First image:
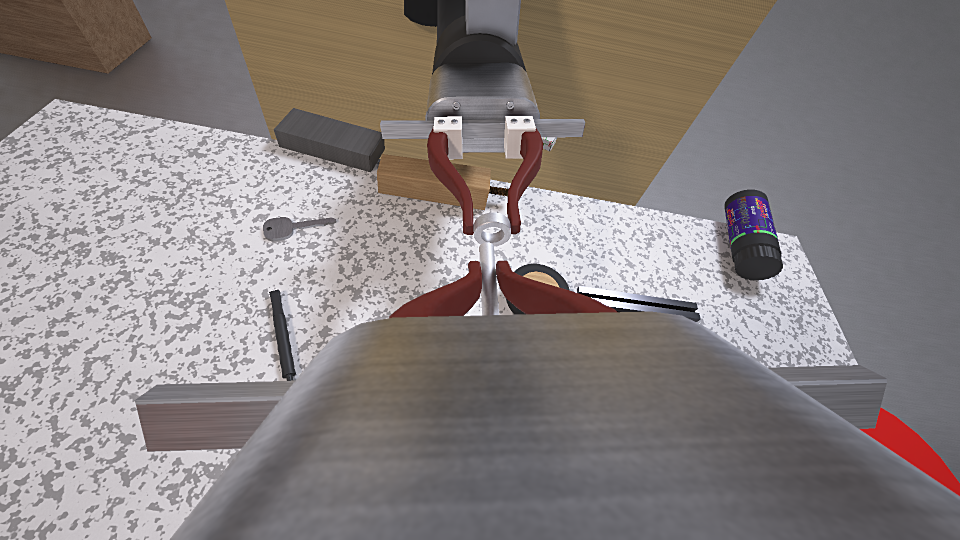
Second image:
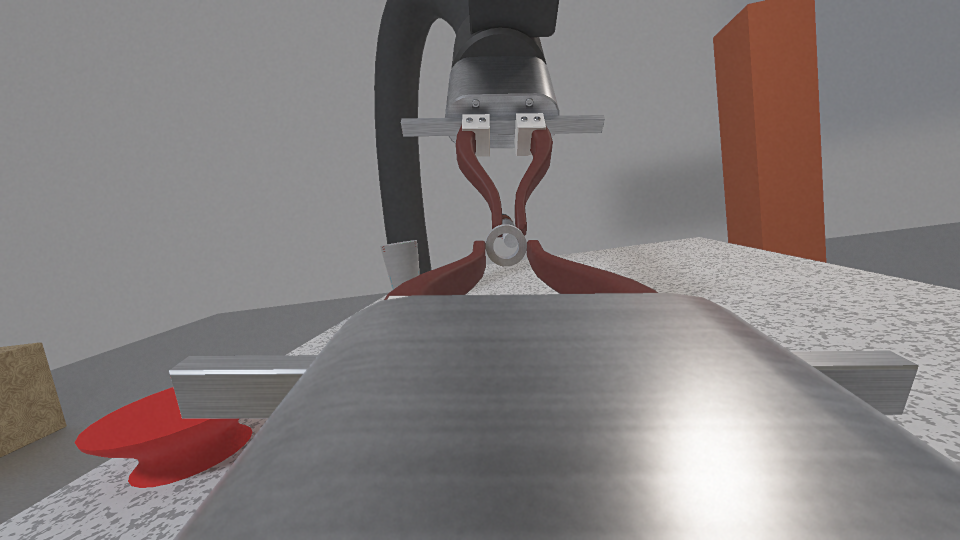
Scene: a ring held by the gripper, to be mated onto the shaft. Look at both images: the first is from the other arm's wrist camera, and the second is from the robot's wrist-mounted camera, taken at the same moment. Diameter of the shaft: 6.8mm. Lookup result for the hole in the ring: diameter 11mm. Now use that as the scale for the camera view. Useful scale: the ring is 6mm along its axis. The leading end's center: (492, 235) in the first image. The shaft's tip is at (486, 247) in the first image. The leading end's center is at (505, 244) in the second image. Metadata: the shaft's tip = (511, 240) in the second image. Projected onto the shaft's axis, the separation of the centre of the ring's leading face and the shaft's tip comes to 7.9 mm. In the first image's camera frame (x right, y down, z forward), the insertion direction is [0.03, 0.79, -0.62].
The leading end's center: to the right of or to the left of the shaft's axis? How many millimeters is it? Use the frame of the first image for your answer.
3 mm right
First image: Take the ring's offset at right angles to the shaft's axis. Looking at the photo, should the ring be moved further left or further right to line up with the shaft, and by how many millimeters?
Further left, 3 mm
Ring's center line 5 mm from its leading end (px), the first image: (492, 227)
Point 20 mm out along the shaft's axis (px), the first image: (484, 215)
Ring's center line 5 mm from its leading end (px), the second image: (506, 245)
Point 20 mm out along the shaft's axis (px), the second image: (514, 246)
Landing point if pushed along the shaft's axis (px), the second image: (504, 241)
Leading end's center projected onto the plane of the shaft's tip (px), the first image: (493, 248)
